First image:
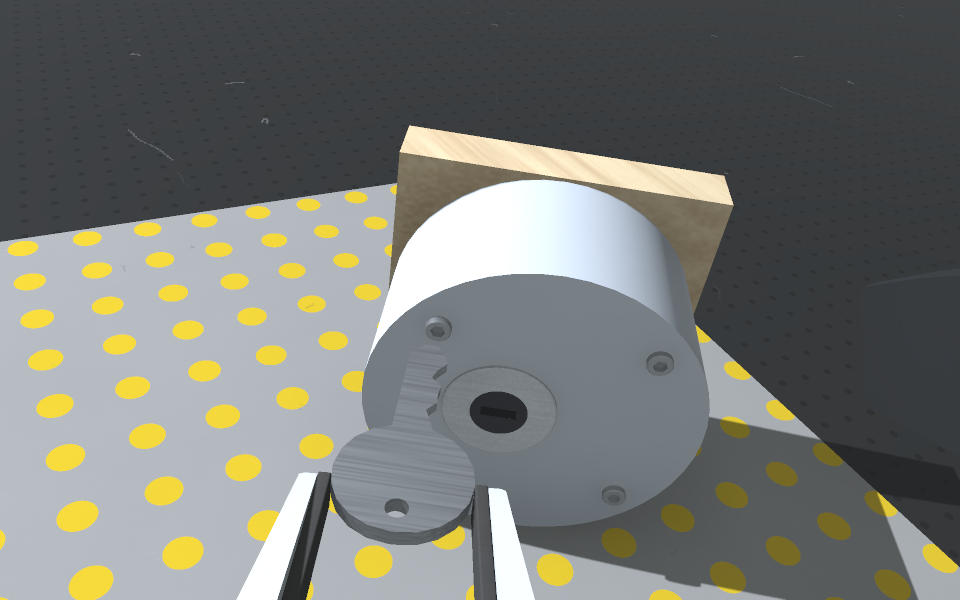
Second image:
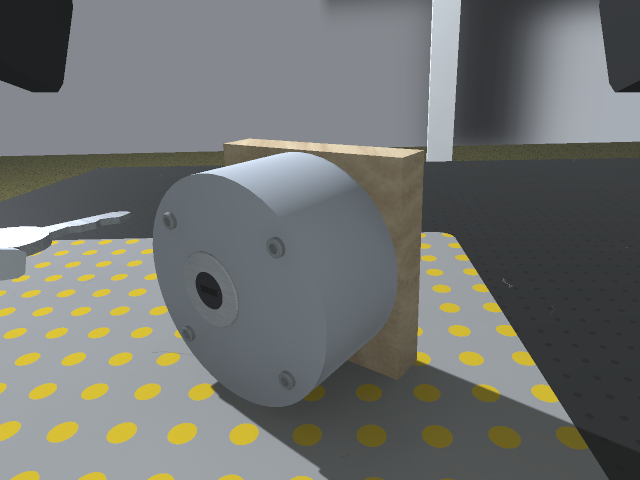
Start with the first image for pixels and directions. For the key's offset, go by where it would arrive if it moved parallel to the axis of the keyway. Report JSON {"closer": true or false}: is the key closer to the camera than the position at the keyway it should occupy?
{"closer": true}
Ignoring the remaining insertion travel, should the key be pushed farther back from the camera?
Yes.
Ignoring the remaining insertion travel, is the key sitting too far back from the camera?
No.
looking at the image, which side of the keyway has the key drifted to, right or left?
left
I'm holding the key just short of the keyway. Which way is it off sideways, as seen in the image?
Left.
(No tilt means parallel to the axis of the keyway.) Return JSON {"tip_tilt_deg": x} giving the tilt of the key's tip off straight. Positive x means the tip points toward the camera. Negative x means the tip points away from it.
{"tip_tilt_deg": -3}
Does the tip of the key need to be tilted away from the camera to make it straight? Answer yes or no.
no
